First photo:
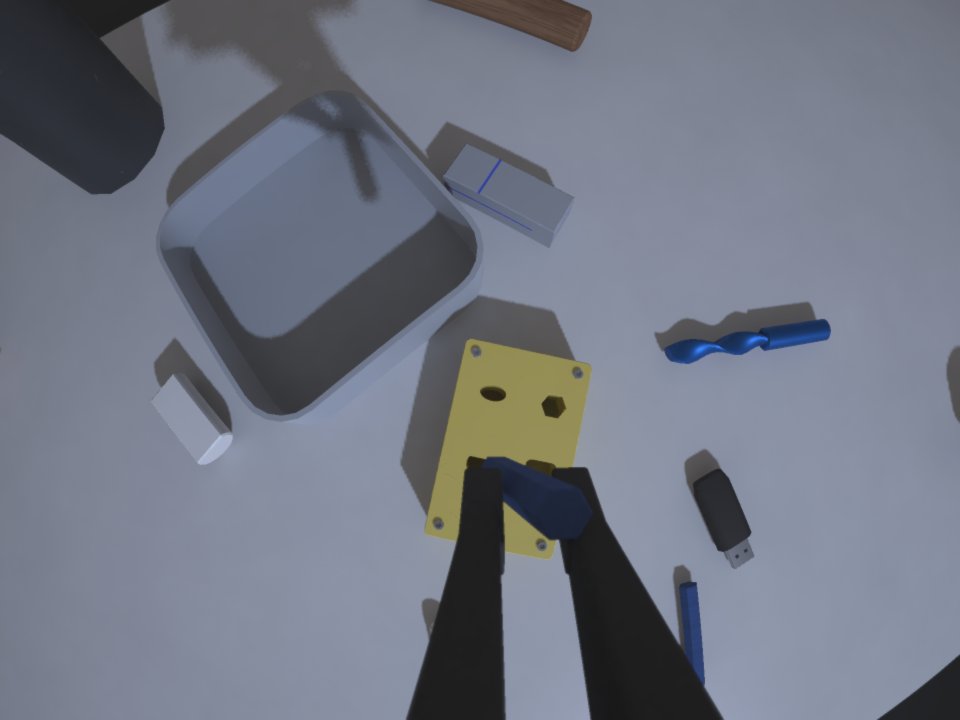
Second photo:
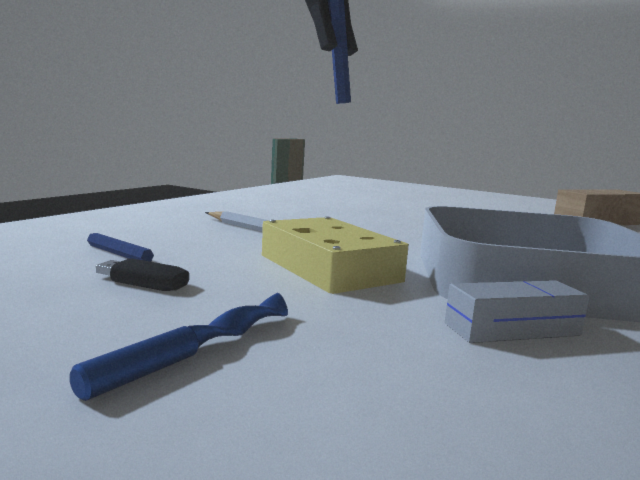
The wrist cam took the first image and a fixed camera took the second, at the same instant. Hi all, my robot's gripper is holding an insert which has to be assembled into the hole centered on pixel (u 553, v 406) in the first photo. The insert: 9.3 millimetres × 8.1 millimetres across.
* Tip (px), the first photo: (495, 471)
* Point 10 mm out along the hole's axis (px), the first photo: (557, 404)
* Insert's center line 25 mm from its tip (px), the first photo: (517, 485)
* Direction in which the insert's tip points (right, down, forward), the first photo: [-0.16, 0.09, 0.98]
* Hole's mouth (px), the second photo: (332, 241)
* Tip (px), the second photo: (343, 103)
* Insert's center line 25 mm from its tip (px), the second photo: (340, 58)
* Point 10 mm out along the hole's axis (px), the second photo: (333, 224)
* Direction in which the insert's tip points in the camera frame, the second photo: [0.09, 0.95, 0.30]
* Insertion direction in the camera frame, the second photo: [-0.06, 0.97, 0.23]
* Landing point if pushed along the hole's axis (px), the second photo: (334, 229)
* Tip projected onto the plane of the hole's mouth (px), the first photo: (491, 460)

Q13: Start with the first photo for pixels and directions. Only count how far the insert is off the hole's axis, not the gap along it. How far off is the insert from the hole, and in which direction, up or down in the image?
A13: 22.1 mm down

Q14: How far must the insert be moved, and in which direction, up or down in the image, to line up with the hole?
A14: 22.1 mm up

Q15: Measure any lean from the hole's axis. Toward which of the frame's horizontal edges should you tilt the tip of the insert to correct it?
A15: Toward the bottom edge

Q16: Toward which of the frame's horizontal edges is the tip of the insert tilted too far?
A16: Toward the top edge

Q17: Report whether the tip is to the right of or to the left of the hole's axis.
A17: Left

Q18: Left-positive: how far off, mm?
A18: 25.8 mm

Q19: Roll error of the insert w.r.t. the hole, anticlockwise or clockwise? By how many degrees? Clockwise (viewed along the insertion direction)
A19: Anticlockwise, 12 deg
